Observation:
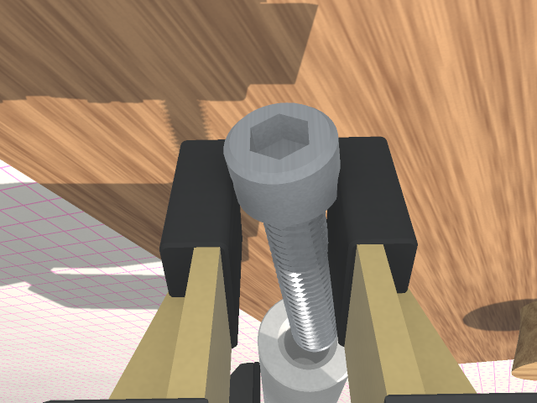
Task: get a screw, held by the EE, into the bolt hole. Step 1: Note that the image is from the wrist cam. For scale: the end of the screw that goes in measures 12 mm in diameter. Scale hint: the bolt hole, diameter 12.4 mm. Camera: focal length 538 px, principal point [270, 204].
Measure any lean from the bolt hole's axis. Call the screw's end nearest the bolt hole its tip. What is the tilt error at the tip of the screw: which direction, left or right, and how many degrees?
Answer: Right, 9°
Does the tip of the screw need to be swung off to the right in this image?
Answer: No.
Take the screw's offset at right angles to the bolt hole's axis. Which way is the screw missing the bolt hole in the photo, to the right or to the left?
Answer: It's missing it to the right.
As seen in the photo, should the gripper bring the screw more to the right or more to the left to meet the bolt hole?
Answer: It should bring it more to the left.
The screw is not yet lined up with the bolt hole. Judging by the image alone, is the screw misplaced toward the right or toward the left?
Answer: Toward the right
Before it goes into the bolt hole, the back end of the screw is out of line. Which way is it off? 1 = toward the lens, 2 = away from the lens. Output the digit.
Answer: 2
